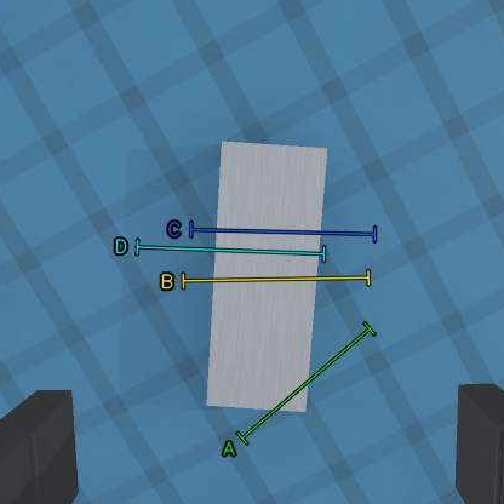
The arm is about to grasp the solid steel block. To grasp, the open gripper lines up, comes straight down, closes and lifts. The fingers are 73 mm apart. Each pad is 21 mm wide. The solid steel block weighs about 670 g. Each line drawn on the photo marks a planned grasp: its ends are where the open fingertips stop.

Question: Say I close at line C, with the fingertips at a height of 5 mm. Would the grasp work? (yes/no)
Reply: yes
